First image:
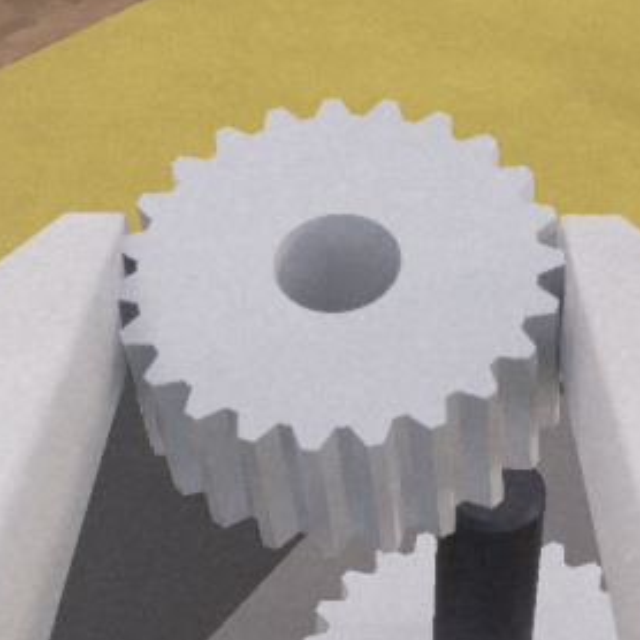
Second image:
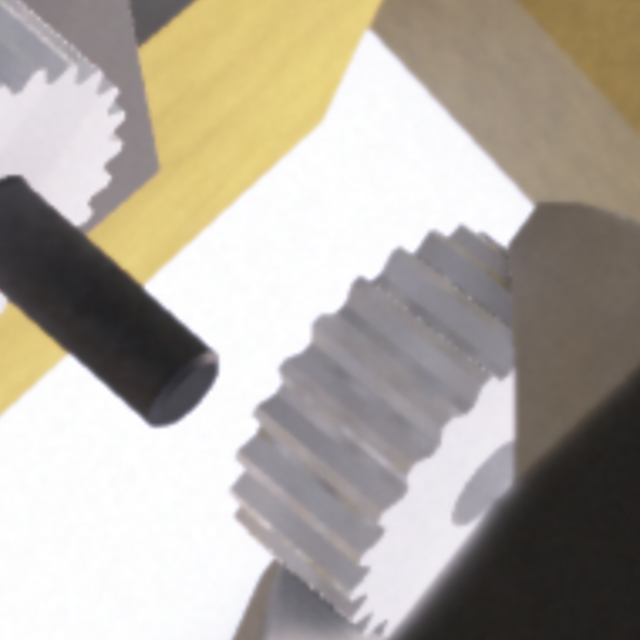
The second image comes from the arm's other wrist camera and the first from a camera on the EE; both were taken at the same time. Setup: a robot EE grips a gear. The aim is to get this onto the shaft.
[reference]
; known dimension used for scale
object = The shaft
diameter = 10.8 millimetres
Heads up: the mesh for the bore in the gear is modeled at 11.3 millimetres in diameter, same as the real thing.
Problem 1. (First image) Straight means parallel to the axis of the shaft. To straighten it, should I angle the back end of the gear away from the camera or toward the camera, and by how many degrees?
Away from the camera, 8 degrees
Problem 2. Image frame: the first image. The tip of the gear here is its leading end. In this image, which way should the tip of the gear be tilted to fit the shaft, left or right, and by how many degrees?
Left, 4 degrees
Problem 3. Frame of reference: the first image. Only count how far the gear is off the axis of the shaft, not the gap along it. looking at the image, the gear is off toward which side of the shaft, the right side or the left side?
the left side
